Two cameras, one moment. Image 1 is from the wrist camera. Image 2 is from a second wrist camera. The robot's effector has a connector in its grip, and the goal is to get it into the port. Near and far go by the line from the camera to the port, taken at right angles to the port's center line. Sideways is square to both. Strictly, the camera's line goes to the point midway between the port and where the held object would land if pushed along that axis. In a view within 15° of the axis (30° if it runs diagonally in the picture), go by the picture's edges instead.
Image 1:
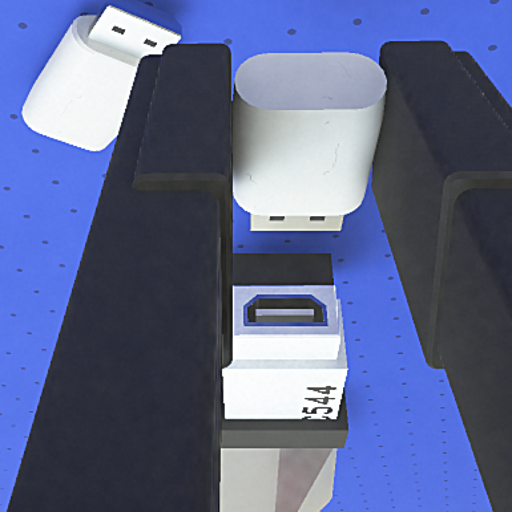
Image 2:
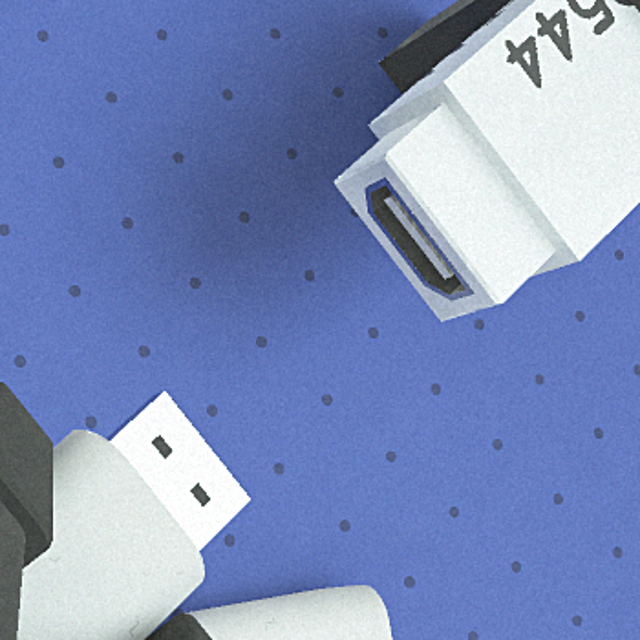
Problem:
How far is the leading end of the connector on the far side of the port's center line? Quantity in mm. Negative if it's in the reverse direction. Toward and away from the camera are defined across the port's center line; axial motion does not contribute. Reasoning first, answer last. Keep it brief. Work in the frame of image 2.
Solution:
Image 2: leading end at (199, 447), port at (413, 242)
Image 1: leading end at (294, 218), port at (285, 310)
Let g be the gap along the axis, d the offset away from image 2's camera, and s the offset downward in image 2
s ≈ 0.5 mm
In image 2 it looks 28.8 mm out along the axis: 0.83 g + 0.56 d = 28.8
In image 1 it looks 14.1 mm out along the axis: 0.45 g + 0.84 d - 0.3 s = 14.1
Solving: g = 36.4 mm, d = -2.5 mm
Final answer: -2.5

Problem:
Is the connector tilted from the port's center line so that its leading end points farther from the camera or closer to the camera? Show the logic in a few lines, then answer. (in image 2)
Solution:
Leading end at (199, 447)
20 mm back along its center line: (63, 575)
If it were straight, that would be at (58, 577)
The difference has a component of 3.6 px closer to the camera
At about 2.6 px/mm, that's 3.6 / 2.6 = 1.4 mm
Its back end leans asin(1.4 / 20) = 4° that way, so its leading end points farther from the camera
Final answer: farther
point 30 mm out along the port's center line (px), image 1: (291, 226)
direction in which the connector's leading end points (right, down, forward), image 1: [0.03, 0.63, 0.78]
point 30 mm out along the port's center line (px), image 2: (230, 411)
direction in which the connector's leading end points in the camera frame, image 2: [0.71, -0.61, 0.36]
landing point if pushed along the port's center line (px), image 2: (426, 236)
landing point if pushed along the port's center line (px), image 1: (286, 322)
